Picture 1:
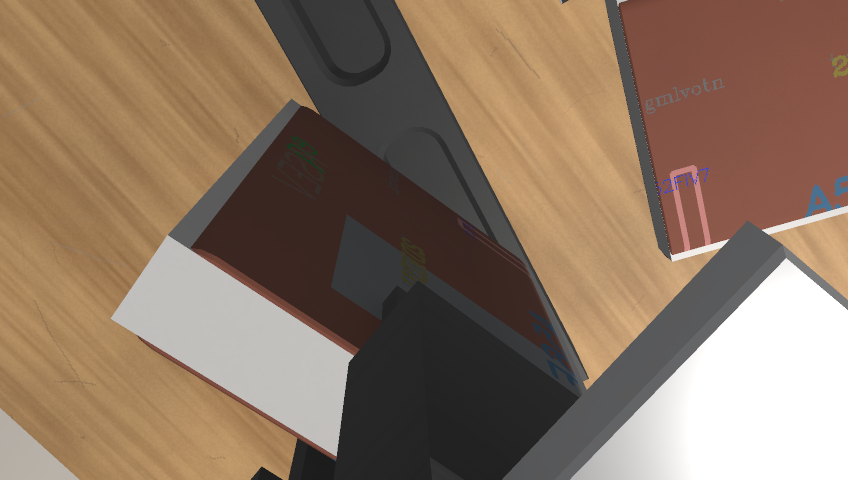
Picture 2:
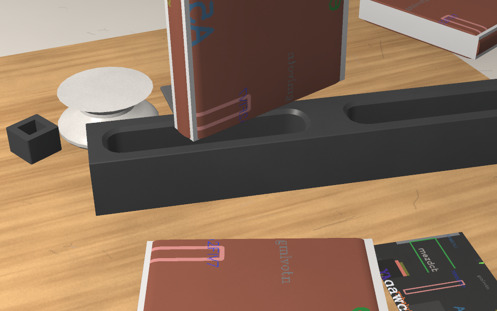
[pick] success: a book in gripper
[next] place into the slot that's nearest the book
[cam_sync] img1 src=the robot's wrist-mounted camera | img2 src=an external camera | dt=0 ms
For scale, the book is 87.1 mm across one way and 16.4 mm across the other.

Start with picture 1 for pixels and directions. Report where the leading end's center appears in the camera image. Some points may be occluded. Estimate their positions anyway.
[403, 208]

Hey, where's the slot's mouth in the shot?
[470, 265]

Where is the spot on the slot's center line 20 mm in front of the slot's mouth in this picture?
[475, 289]

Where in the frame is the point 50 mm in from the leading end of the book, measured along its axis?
[404, 269]

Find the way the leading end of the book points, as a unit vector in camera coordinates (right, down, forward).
[-0.03, -0.32, 0.95]

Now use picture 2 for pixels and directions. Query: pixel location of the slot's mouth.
[207, 129]

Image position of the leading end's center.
[262, 102]

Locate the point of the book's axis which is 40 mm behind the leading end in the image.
[261, 20]

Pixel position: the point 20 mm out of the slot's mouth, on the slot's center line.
[206, 89]

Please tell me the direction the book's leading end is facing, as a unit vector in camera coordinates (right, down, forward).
[0.02, 0.83, 0.55]

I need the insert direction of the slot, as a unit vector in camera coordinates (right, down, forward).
[0.00, 0.84, 0.55]

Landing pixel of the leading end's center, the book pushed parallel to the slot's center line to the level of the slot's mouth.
[262, 113]

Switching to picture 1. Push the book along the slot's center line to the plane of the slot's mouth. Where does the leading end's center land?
[403, 203]

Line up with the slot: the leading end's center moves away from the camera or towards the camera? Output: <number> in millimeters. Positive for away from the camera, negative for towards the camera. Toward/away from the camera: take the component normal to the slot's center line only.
+21.8

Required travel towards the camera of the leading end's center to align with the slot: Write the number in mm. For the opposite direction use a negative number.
-21.8

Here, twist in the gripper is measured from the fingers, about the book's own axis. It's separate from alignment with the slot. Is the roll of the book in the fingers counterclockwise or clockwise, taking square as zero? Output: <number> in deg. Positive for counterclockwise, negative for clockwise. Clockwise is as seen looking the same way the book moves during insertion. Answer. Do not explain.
+1.5

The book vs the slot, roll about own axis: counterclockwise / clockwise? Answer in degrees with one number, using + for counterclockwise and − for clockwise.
+25.1

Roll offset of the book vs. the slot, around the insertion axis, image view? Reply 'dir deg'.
ccw 25.1

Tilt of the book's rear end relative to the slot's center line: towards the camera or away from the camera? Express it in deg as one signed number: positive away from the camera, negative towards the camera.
+0.9

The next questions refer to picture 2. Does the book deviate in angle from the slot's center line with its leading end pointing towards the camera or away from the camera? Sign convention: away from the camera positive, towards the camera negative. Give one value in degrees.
+0.5

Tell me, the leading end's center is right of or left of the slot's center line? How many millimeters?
Right, 24.6 mm

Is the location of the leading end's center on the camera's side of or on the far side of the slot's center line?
Far side
